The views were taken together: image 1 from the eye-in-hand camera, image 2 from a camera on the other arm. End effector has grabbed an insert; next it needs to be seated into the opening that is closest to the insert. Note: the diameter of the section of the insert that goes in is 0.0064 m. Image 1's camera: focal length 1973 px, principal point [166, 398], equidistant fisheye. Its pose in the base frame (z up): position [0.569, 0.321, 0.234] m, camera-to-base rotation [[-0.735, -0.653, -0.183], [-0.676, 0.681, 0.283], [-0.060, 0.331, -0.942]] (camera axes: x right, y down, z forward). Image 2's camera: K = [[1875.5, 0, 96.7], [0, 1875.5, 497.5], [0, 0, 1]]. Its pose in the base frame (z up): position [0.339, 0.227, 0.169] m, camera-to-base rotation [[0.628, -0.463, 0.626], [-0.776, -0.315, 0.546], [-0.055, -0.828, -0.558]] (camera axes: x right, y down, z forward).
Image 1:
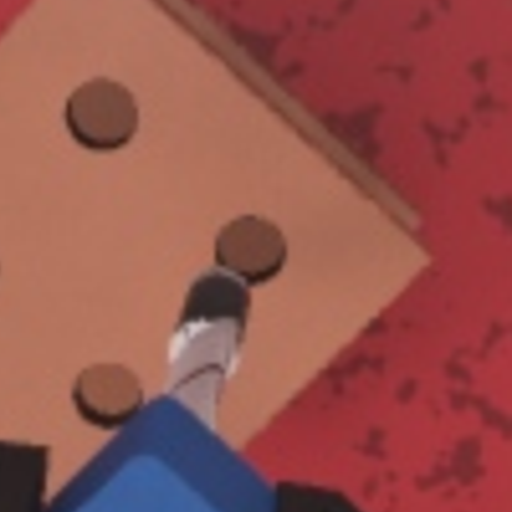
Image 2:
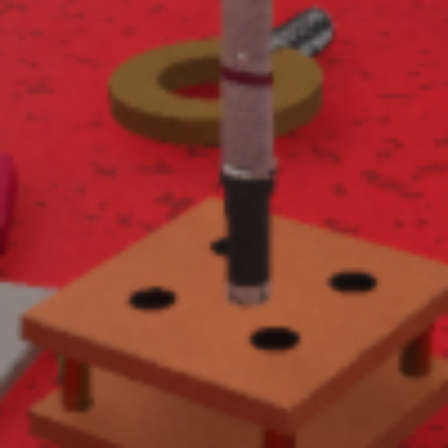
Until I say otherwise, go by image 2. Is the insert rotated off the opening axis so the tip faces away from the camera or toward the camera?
Toward
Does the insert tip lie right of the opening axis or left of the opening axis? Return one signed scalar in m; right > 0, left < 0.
-0.004
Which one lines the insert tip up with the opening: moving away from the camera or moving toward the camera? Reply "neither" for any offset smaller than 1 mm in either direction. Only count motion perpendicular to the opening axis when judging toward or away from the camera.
Toward
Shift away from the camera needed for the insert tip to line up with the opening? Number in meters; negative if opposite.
-0.002
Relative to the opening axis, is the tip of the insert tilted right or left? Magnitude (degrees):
Left, 0.3°
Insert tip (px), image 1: [219, 296]
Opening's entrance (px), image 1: [250, 250]
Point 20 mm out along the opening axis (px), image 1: [245, 306]
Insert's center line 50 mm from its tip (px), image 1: [171, 470]
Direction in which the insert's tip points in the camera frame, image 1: [0.10, -0.32, 0.94]
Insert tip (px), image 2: [248, 297]
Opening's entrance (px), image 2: [274, 338]
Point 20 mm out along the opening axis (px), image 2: [274, 212]
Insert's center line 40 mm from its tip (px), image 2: [246, 24]
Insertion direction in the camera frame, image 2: [0.06, 0.83, 0.56]
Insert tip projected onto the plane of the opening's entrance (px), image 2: [248, 330]
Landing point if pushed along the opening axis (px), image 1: [221, 281]
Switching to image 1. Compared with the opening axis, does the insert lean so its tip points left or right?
Right
